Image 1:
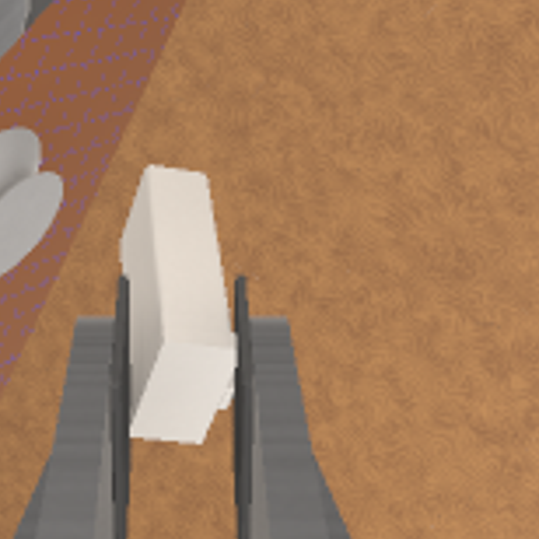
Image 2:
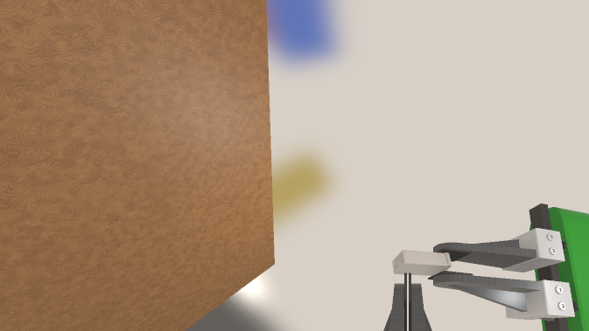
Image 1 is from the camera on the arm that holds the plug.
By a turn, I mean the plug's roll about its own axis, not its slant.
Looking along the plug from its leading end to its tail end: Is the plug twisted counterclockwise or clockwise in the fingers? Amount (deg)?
counterclockwise, 16°
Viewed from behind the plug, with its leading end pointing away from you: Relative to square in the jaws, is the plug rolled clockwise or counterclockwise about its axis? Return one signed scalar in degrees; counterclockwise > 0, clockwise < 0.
-16
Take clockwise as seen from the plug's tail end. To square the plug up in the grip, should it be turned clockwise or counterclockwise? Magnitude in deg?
counterclockwise, 16°
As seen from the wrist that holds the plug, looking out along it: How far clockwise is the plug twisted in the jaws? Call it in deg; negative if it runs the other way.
16
